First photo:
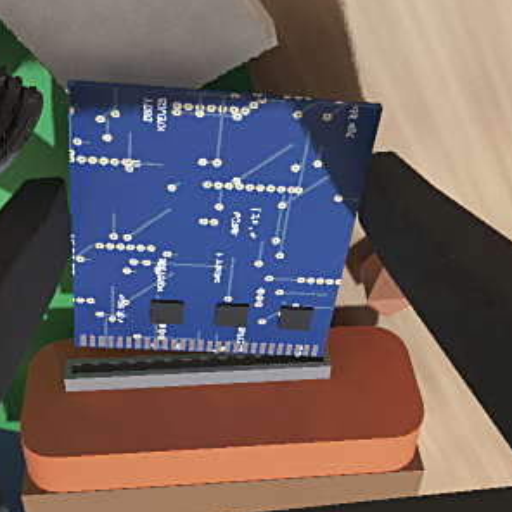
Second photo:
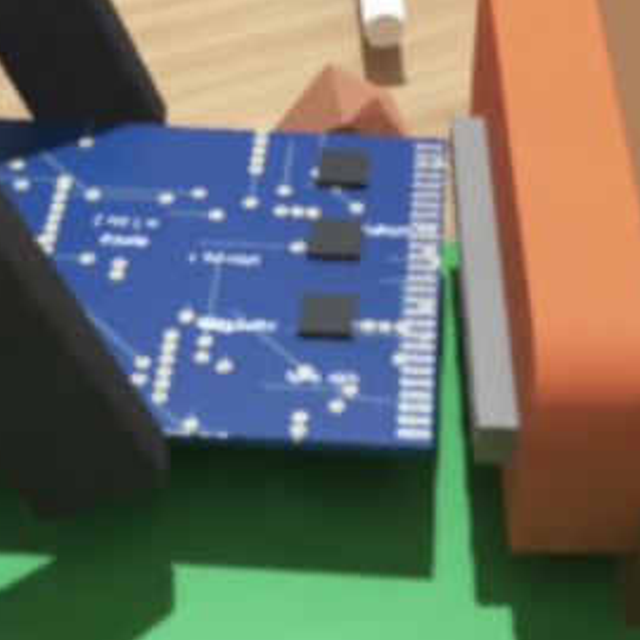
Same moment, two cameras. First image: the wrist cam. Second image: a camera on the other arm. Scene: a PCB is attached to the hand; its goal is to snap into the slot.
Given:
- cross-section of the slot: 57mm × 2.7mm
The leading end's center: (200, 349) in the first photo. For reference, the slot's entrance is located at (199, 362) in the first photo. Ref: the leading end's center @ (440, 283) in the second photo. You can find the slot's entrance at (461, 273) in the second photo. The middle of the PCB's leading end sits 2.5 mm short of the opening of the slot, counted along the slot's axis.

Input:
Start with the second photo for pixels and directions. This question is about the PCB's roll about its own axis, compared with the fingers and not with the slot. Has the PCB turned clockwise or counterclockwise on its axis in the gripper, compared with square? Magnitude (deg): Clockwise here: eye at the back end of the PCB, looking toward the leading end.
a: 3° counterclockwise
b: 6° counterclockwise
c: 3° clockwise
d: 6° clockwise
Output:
c
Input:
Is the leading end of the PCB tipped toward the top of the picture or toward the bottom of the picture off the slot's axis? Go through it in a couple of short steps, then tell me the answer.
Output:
Leading end at (440, 283)
30 mm back along its center line: (196, 271)
If it were straight, that would be at (194, 281)
The difference has a component of 10.1 px toward the top of the picture
At about 8.19 px/mm, that's 10.1 / 8.19 = 1.2 mm
Its back end leans asin(1.2 / 30) = 2° that way, so its leading end points toward the bottom of the picture
Final answer: down
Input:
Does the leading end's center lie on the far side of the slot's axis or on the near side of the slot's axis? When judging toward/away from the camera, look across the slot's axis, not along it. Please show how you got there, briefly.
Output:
The second photo: leading end at (440, 283), slot at (461, 273)
The first photo: leading end at (200, 349), slot at (199, 362)
Let g be the gap along the axis, d the offset away from the second photo's camera, and s the offset downward in the second photo
s ≈ 1.2 mm
In the second photo it looks 2.6 mm out along the axis: 1.0 g + 0.08 d = 2.6
In the first photo it looks 0.2 mm across the axis (right is positive): 0.76 d - 0.65 s = 0.2
Solving: g = 2.5 mm, d = 1.3 mm
Final answer: far side
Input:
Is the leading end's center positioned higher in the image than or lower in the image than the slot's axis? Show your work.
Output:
Leading end at (440, 283), slot at (461, 273)
Gap along the axis ≈ 2.5 mm
Pushed straight in, it lands at (460, 284)
Its miss has a component of 10.2 px toward the bottom of the picture
Scale that way ≈ 8.23 px/mm
Offset = 10.2 / 8.23 = 1.2 mm
Final answer: lower
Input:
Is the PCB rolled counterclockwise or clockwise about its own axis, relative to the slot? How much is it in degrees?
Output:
clockwise, 3°
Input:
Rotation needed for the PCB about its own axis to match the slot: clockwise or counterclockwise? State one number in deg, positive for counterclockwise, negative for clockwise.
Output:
+3
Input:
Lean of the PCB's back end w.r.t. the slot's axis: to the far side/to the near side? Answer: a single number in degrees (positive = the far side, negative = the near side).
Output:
+3
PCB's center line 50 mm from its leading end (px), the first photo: (219, 178)
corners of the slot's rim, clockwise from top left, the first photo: (72, 364), (322, 352), (324, 361), (71, 373)
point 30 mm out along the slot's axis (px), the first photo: (199, 269)
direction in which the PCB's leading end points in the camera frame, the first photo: [-0.12, 0.79, 0.60]
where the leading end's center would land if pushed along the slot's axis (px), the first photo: (200, 356)
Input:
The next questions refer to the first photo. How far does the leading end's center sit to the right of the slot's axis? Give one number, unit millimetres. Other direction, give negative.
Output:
+0.2
